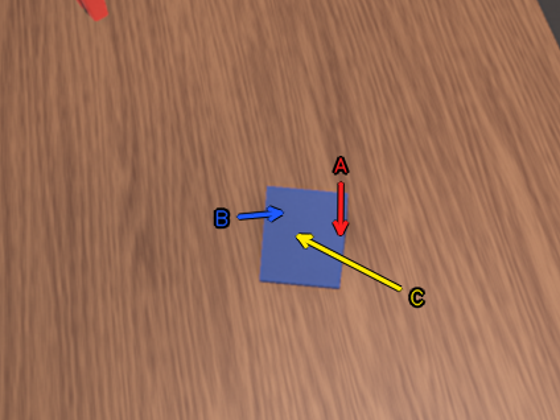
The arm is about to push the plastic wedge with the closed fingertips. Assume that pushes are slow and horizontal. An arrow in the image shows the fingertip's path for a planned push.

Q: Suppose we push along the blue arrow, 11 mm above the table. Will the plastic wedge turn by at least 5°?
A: Yes
